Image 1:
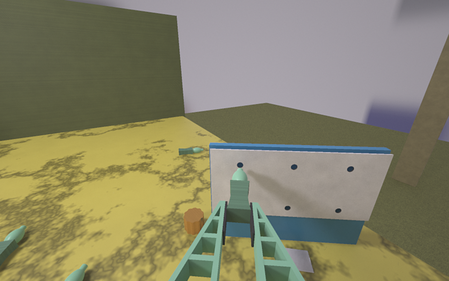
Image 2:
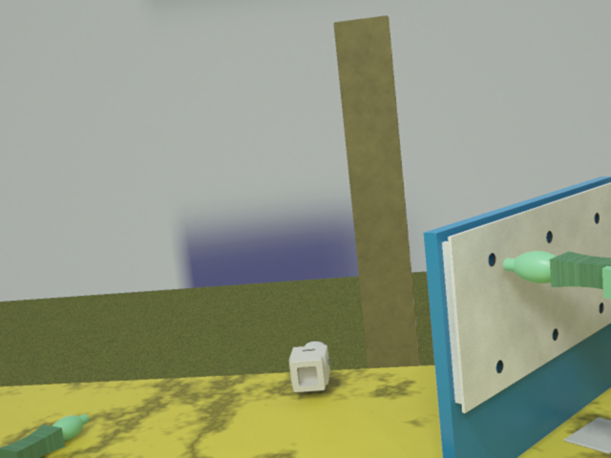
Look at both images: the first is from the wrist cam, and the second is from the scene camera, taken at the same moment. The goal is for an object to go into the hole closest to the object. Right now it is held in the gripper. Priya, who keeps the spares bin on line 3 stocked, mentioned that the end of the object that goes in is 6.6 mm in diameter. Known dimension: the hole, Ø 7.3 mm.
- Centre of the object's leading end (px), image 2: (506, 264)
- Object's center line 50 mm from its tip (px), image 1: (239, 201)
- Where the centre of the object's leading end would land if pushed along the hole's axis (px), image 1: (240, 166)
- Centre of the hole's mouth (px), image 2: (492, 259)
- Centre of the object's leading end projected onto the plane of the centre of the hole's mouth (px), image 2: (492, 263)
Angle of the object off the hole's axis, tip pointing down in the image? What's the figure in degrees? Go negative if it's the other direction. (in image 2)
0
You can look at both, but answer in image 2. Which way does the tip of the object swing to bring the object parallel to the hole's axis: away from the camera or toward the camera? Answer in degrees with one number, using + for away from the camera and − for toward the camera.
-1
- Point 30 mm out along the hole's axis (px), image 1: (240, 180)
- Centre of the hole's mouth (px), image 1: (240, 165)
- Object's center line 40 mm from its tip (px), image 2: (581, 270)
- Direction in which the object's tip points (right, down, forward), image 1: [0.10, -0.37, 0.92]
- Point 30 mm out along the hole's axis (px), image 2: (545, 263)
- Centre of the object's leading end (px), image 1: (240, 170)
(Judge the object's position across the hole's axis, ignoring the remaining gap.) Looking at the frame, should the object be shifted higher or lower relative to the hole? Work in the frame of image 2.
Higher
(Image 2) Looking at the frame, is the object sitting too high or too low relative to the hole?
Too low
